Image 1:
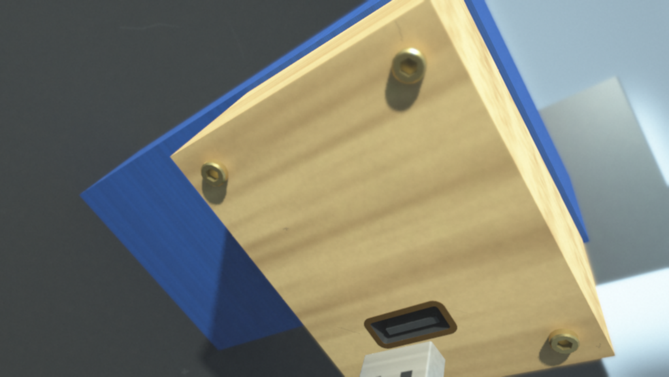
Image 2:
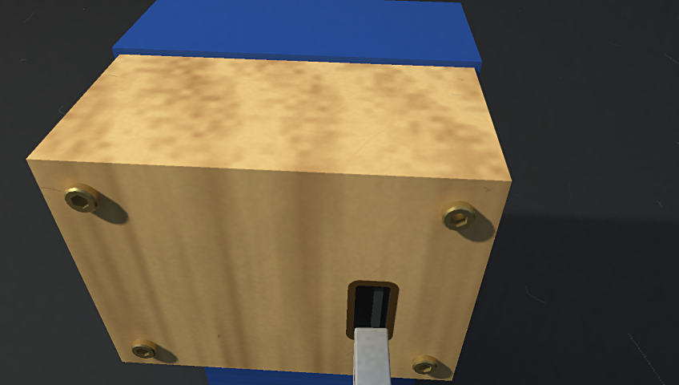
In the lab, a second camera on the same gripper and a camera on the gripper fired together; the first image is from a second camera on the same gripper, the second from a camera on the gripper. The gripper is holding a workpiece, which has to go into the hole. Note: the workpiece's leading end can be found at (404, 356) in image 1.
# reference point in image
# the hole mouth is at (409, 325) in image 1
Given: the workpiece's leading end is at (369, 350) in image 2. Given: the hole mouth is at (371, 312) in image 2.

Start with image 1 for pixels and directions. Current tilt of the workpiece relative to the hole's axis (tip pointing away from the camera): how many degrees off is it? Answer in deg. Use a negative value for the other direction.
-3
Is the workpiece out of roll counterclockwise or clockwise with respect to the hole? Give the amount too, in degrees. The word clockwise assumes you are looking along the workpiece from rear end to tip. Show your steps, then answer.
Across its tip, its midline runs from (371, 363) to (438, 349)
Matched to the hole, that would run from (371, 362) to (439, 350)
So it's rolled about 1° counterclockwise
So: Counterclockwise, 1°
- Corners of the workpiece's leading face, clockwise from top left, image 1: (364, 354), (431, 339), (446, 359), (379, 372)
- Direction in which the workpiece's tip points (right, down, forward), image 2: [0.02, -0.67, 0.74]
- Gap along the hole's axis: 6.7 mm
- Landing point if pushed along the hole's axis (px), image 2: (369, 311)
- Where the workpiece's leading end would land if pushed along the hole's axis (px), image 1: (409, 324)
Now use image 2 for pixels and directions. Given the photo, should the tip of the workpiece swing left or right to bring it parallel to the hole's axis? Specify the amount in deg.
Right, 2°
